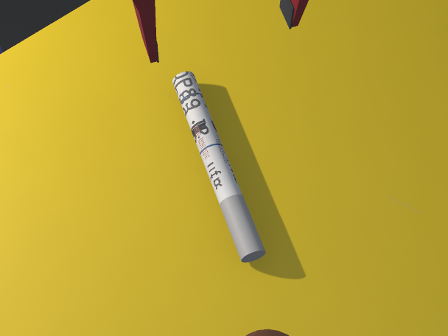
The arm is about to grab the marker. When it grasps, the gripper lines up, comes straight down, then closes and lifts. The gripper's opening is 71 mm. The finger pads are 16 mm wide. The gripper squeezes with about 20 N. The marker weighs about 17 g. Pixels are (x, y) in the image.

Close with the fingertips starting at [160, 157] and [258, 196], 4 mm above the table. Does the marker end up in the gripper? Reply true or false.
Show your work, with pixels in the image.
Way in: clear.
The fingers overlap it by 12 mm from their tips.
Width at the pads: 32 mm
Once gripped, the pads press on it head-on.
Weight: about 17 g
Center of mass: [216, 162], 14 mm horizontally from the middle of where it's gripped
The pads can hold that.
Answer: true
